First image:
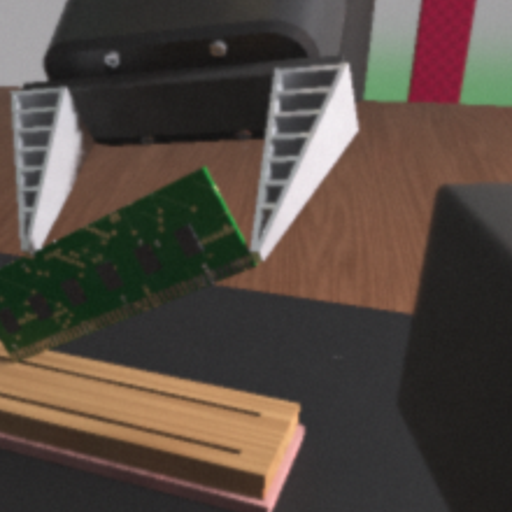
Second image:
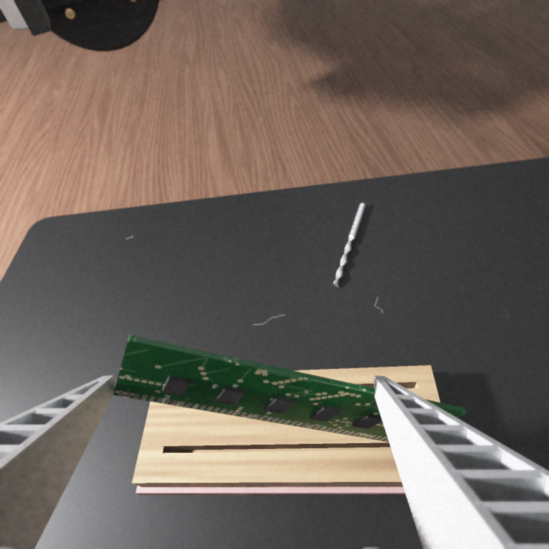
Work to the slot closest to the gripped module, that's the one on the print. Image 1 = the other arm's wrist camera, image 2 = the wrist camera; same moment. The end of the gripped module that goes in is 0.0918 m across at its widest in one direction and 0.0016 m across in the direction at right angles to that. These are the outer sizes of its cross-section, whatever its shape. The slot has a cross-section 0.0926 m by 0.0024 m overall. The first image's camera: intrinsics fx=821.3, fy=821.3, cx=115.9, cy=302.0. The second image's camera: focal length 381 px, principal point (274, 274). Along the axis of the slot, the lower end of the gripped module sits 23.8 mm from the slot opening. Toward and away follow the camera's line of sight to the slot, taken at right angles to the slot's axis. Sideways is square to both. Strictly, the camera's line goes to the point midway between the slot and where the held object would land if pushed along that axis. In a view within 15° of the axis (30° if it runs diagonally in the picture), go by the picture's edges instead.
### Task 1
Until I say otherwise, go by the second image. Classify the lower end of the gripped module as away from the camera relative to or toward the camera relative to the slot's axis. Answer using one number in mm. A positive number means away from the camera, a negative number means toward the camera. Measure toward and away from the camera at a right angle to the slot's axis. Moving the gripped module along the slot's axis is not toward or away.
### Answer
3.0
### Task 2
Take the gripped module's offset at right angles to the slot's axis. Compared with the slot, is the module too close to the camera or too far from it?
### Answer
Too far
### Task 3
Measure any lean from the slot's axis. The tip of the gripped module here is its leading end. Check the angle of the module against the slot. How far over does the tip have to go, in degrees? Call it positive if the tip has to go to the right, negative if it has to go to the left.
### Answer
+29°
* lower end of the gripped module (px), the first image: (124, 319)
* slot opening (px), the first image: (117, 383)
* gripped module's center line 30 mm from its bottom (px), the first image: (73, 232)
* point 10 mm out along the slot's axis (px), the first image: (117, 355)
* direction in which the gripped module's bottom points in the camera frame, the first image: [0.49, 0.85, 0.19]
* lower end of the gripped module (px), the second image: (272, 420)
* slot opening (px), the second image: (291, 447)
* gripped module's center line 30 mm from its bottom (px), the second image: (320, 379)
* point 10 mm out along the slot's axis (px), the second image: (288, 439)
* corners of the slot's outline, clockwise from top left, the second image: (167, 446), (425, 441), (426, 449), (166, 453)
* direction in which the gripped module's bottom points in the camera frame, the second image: [-0.40, 0.60, 0.70]
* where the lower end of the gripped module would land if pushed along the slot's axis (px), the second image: (282, 442)
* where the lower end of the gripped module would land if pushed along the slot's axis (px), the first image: (124, 388)
